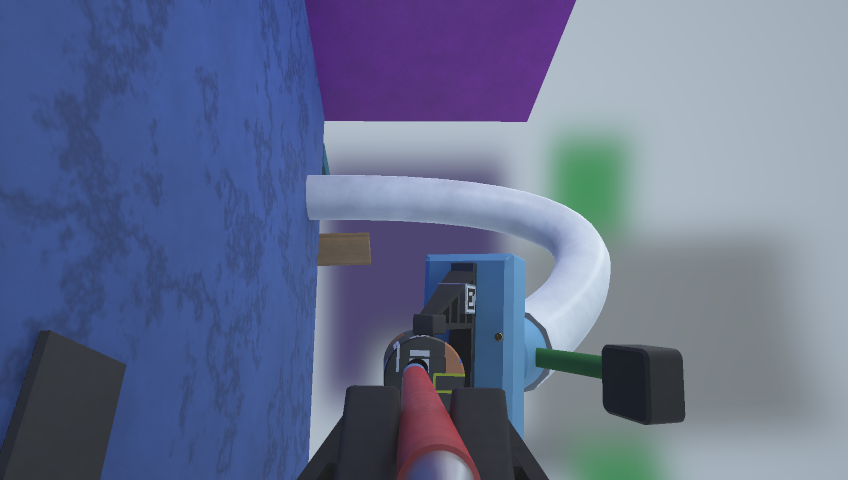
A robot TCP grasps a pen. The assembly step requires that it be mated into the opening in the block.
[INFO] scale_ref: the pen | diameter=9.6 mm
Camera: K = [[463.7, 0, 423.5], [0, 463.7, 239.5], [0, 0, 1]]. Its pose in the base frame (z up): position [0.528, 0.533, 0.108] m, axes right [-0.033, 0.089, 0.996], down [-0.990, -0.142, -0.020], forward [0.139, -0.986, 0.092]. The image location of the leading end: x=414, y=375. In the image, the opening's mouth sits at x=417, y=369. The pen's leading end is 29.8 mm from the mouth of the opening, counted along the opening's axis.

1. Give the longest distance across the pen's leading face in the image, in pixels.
20 px
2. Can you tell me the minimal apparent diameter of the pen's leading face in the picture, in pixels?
19 px
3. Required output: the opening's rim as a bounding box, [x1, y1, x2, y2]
[405, 358, 428, 381]
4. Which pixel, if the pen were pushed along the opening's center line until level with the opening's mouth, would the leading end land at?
x=410, y=366
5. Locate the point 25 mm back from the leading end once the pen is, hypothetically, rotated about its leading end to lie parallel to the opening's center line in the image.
x=419, y=386
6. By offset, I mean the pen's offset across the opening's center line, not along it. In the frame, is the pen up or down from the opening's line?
It's up from the line in the frame.
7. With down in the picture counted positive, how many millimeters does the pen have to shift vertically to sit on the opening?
2 mm
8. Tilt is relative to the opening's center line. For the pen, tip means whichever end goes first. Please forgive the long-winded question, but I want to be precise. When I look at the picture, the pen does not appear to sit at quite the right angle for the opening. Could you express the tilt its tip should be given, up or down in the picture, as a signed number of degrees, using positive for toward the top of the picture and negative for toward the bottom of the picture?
+3°
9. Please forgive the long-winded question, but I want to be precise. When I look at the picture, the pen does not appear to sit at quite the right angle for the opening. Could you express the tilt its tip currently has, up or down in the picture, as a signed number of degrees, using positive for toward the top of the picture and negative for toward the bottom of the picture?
-3°
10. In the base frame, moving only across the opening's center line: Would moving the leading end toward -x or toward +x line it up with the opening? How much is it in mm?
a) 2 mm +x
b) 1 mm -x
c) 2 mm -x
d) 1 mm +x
c
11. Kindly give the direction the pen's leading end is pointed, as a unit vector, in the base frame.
[-0.05, -1.00, 0.05]
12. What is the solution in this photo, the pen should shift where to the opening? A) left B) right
B
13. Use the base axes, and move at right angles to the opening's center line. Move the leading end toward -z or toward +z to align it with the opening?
+z
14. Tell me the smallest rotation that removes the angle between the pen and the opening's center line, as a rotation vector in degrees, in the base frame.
[3, 0, 3]
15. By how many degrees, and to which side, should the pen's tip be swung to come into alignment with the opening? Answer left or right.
3 degrees, left
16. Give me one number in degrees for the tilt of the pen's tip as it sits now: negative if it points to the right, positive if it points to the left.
-3°
